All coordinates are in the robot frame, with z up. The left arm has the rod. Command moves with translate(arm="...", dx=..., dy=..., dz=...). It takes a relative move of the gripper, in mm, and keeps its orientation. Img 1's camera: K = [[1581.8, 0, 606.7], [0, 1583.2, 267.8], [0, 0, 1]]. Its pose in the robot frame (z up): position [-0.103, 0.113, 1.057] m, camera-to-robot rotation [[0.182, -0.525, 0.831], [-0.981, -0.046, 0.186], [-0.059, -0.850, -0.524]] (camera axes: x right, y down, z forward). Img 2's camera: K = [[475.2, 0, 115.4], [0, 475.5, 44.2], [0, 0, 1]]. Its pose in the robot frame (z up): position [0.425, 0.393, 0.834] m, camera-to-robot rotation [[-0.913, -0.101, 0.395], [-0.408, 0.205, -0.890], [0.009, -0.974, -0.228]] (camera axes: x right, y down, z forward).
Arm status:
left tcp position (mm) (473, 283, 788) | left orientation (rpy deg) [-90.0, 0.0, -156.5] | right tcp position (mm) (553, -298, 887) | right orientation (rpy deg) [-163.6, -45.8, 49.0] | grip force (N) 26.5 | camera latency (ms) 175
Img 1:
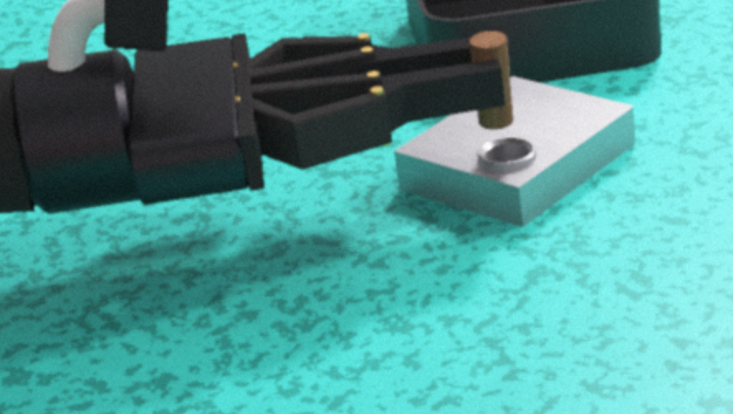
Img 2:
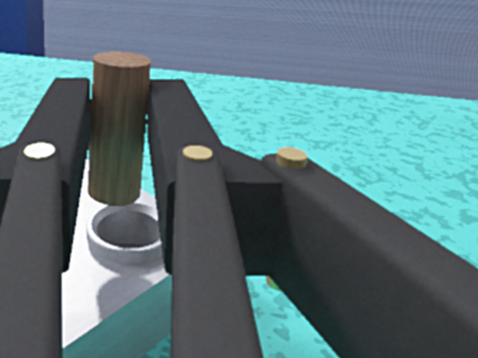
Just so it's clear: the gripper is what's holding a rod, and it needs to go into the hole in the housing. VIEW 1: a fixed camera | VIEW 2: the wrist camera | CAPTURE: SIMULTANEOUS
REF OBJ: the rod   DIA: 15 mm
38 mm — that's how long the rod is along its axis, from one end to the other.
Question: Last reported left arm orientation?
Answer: [-90.0, 0.0, -156.5]

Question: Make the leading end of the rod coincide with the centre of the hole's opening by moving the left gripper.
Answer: translate(arm="left", dx=-3, dy=-4, dz=-12)
